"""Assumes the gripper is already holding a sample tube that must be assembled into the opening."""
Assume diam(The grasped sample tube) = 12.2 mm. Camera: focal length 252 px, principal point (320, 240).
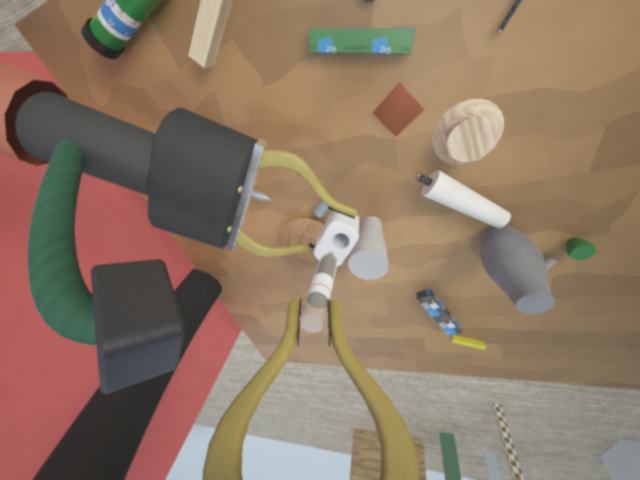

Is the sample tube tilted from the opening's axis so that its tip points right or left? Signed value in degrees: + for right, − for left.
+2

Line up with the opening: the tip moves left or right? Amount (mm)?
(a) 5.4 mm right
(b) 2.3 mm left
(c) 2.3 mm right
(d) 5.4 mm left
a

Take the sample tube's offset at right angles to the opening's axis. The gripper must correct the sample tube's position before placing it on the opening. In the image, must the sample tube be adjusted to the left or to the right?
To the right
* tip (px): (331, 252)
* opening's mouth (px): (340, 241)
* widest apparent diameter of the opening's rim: 18 px
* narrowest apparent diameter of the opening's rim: 16 px
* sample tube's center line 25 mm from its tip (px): (325, 273)
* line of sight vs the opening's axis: 29 deg
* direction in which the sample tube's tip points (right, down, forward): [0.19, -0.47, 0.86]
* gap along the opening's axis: 16.9 mm
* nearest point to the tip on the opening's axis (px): (339, 252)
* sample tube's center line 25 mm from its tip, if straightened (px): (326, 273)
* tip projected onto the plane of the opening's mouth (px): (333, 241)
